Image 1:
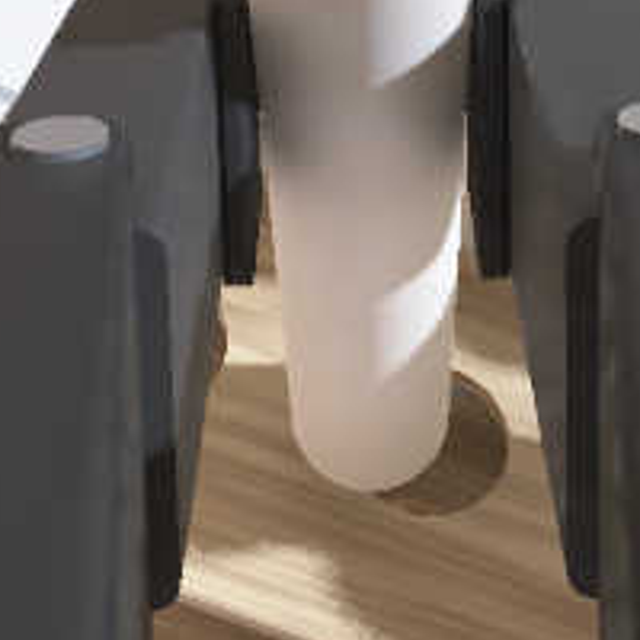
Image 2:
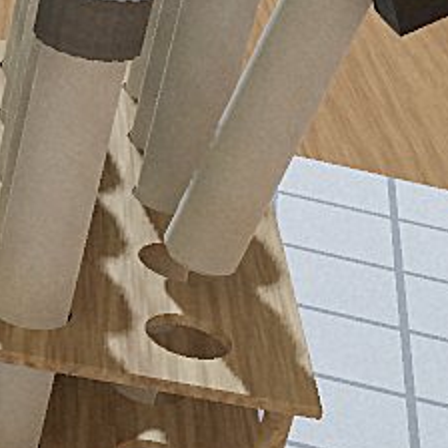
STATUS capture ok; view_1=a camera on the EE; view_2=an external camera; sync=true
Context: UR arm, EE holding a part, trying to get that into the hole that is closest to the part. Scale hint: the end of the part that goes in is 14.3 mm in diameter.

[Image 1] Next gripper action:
Swing the part's top 3° to the right and 10° away from the viewer, pivoting on its bottom. Shift the part 5.5 mm to the right and 1.3 mm away from the viewer. Then guide it straight in.
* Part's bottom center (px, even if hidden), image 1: (370, 416)
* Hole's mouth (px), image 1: (427, 437)
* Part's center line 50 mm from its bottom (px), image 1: (364, 169)
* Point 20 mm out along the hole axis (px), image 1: (448, 320)
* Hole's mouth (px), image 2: (178, 262)
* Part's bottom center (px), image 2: (197, 257)
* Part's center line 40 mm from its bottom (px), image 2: (292, 66)
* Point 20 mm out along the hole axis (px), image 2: (204, 165)
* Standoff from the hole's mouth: 4.2 mm
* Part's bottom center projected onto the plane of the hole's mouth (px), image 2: (192, 277)
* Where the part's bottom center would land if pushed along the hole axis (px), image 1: (367, 439)

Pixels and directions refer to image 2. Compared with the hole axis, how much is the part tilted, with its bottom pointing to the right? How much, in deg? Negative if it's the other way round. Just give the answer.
-11
